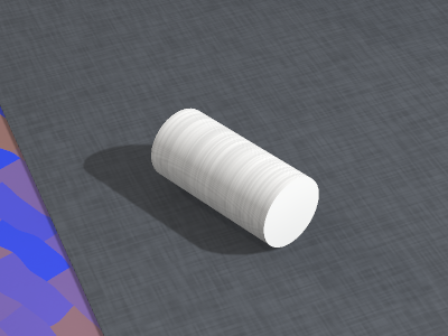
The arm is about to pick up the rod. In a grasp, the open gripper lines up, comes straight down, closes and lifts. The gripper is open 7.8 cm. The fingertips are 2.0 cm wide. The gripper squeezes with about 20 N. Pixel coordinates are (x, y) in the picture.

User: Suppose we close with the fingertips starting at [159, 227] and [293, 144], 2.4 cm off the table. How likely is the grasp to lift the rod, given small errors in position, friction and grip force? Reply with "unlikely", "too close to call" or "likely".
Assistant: too close to call
